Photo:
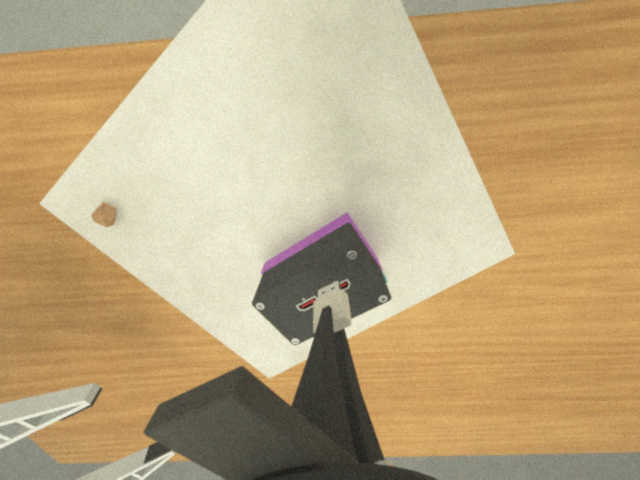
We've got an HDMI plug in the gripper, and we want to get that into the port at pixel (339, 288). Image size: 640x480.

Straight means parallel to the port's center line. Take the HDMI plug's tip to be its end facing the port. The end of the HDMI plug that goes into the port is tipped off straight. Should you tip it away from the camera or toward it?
away

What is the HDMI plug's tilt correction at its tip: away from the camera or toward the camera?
The tip needs 6° away from the camera.

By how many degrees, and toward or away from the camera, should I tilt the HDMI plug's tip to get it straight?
6 degrees, away from the camera.

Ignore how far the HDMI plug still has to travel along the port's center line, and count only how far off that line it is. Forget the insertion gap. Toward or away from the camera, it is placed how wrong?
Too much toward the camera

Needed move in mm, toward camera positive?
-12 mm

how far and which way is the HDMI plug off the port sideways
6 mm left
